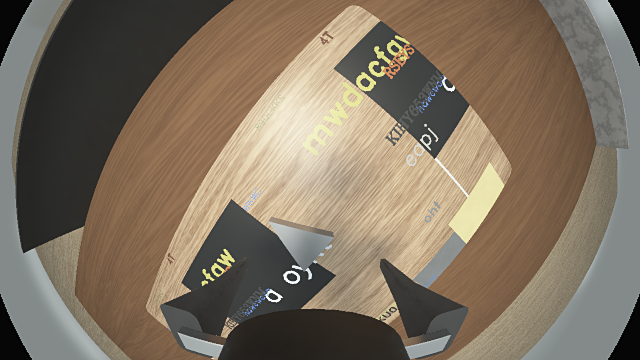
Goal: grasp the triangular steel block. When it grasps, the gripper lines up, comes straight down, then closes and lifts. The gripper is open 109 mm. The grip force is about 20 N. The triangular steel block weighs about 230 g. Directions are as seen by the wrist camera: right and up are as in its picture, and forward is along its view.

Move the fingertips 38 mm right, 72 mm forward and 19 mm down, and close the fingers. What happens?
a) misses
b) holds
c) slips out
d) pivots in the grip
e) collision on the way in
e

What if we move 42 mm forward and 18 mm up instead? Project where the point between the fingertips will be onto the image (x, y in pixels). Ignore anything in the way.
[315, 231]

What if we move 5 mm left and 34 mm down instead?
[309, 299]
